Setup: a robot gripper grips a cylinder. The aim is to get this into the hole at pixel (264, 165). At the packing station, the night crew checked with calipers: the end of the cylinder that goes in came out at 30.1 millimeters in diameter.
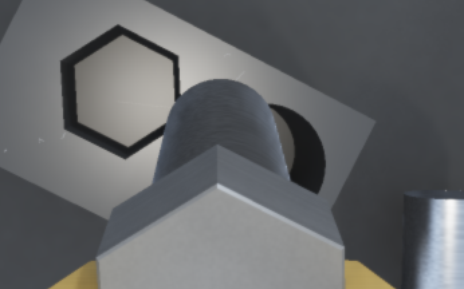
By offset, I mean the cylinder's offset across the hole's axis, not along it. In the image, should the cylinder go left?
No
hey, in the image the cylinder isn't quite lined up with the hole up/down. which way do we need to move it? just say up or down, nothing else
down
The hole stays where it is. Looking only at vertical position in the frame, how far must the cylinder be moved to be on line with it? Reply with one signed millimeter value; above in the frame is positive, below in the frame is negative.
-9.4 mm
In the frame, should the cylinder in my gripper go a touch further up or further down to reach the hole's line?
down
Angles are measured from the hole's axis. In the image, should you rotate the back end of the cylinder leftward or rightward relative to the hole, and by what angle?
Rightward, 4°
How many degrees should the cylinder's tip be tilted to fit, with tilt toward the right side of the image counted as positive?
-4°
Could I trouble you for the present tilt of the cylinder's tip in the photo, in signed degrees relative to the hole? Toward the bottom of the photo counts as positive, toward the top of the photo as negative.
-10°
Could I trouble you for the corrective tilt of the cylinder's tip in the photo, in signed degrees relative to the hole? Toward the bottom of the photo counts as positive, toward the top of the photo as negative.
+10°
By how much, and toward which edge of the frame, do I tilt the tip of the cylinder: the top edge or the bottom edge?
10° toward the bottom edge
